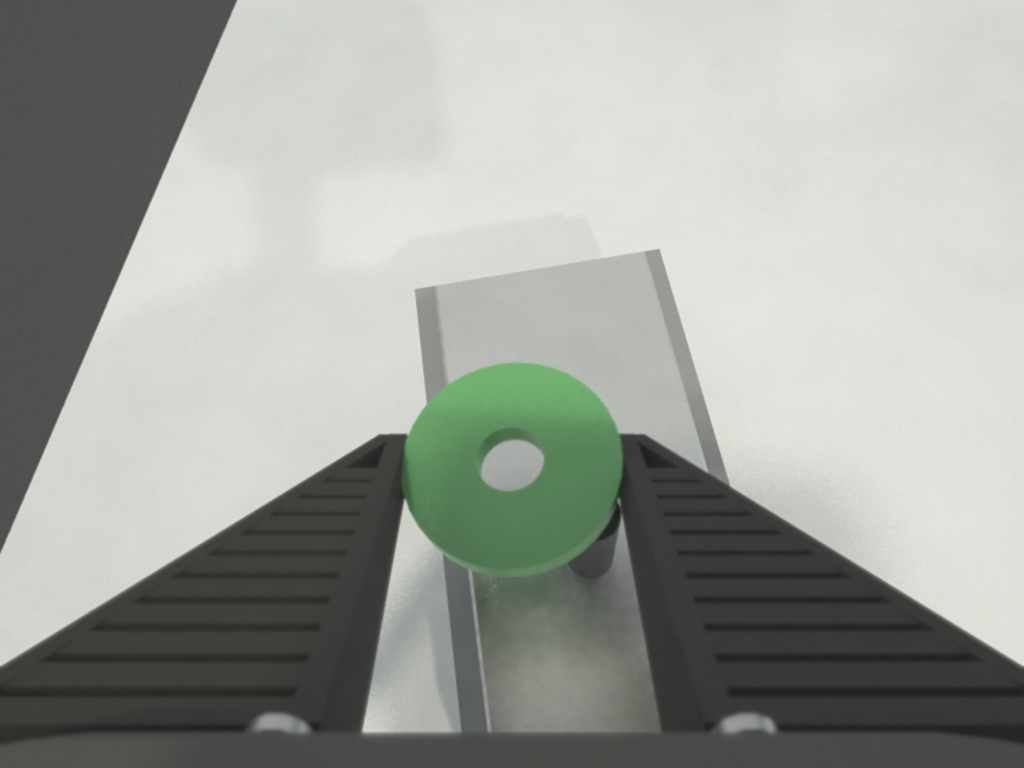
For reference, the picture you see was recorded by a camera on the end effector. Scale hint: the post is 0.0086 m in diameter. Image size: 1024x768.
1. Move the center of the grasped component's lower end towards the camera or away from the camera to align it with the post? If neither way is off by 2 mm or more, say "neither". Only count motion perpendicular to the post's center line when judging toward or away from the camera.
Towards

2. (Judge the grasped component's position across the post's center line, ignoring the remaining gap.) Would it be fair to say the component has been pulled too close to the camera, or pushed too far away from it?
pushed

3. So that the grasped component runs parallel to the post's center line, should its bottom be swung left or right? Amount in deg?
Left, 3 degrees

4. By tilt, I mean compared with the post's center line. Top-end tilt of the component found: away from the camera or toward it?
The top end is tilted 2° away from the camera.

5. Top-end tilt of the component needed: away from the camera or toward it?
The top end needs tilting 2° toward the camera.

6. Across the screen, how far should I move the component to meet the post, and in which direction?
11.4 mm to the right

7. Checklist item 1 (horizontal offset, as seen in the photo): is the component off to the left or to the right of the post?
Left

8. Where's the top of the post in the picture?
x=593, y=513

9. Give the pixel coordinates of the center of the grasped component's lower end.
x=513, y=470

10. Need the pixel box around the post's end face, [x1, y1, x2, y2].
[565, 486, 621, 541]

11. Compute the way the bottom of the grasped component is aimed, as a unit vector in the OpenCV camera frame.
[0.13, 0.48, 0.87]

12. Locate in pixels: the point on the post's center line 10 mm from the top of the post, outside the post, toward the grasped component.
x=594, y=492

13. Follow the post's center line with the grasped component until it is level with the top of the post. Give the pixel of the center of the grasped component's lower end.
x=517, y=485
